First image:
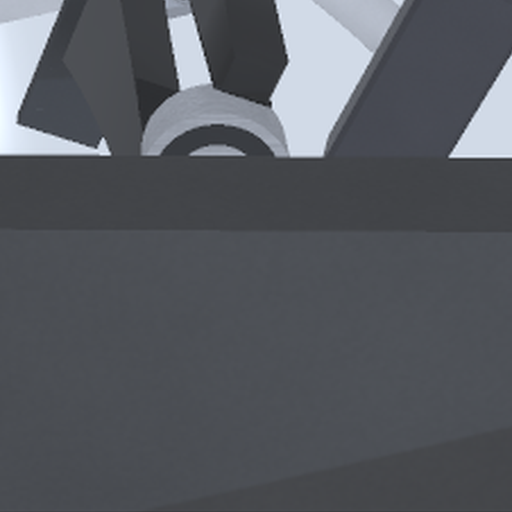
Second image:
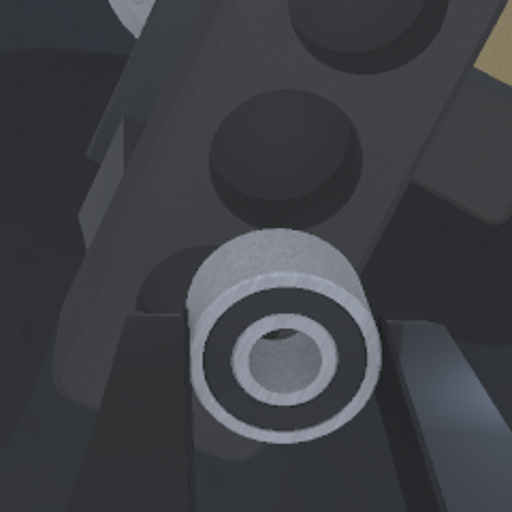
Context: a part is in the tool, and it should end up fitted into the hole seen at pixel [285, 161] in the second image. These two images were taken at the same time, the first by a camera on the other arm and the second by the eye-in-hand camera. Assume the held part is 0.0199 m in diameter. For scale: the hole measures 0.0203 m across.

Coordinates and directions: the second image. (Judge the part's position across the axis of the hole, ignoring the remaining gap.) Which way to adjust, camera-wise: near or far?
Near.
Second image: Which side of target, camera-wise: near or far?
Far.
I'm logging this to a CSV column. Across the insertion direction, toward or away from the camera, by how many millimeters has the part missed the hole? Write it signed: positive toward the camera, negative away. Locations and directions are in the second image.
-6.6
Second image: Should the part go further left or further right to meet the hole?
right
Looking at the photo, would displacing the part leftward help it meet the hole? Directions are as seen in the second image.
No
